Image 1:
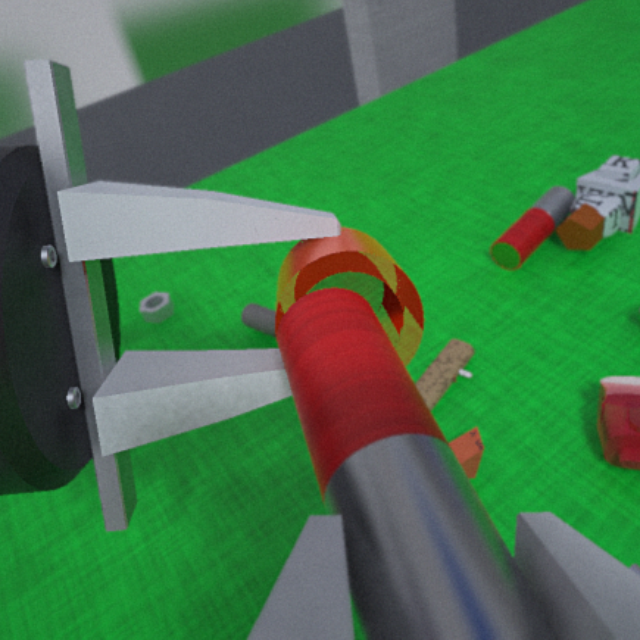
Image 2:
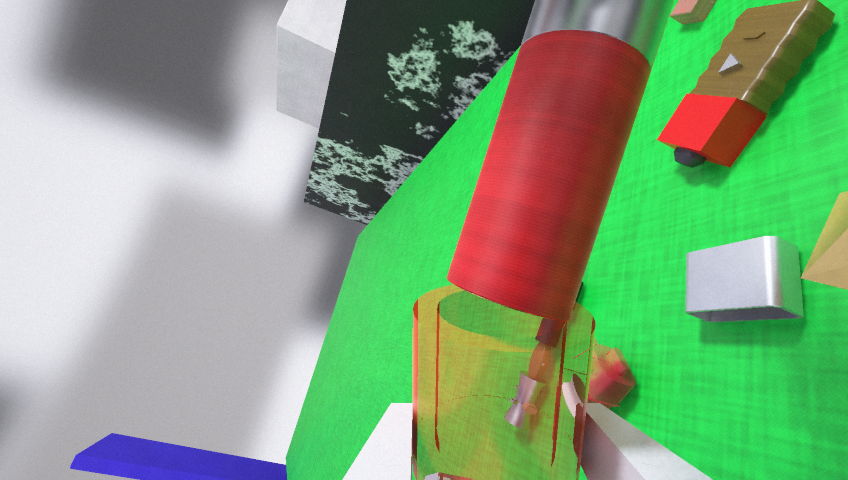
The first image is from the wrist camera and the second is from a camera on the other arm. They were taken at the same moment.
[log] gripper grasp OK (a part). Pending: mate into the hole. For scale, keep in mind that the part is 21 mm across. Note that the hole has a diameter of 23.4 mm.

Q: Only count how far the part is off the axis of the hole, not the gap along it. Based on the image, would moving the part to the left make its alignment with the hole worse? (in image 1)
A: Yes
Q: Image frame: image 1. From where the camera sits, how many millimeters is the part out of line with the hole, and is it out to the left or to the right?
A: 5.1 mm, to the left
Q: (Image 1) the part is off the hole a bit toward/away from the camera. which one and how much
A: toward, 1.5 mm
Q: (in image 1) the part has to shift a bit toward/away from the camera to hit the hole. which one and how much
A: away, 1.5 mm
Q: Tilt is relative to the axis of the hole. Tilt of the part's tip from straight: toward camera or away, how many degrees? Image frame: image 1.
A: Toward, 18.9°
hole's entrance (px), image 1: [350, 324]
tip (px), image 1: [326, 330]
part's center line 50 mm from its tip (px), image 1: [414, 539]
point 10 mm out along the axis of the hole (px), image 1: [355, 340]
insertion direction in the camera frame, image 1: [-0.06, -0.25, 0.97]
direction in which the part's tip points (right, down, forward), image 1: [-0.24, -0.51, 0.83]
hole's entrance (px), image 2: [500, 309]
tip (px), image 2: [505, 299]
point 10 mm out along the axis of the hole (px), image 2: [503, 256]
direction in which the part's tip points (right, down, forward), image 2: [-0.30, 0.95, 0.03]
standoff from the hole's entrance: 4.0 mm
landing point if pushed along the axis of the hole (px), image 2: [503, 321]
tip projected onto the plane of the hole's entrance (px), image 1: [325, 324]
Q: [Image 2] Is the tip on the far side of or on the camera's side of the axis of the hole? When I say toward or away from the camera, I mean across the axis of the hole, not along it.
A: camera's side
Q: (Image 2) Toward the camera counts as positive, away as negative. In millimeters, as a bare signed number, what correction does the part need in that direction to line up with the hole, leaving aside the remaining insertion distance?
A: -5.3
